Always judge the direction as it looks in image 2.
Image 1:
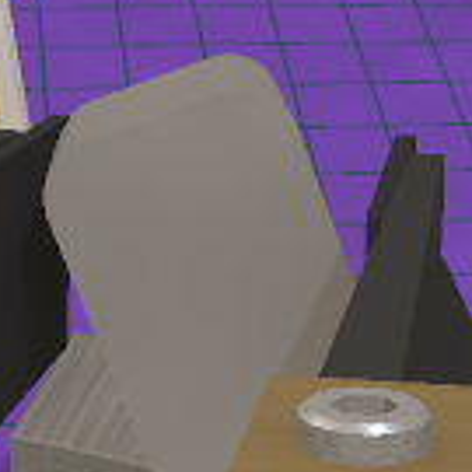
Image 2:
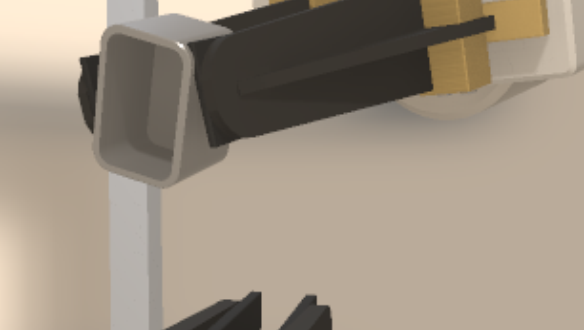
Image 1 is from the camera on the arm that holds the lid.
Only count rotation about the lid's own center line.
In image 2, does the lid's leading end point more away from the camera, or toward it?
toward

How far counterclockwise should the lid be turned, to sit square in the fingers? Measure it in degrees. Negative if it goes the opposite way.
22

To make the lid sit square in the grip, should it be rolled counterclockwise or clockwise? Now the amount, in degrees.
22 degrees counterclockwise
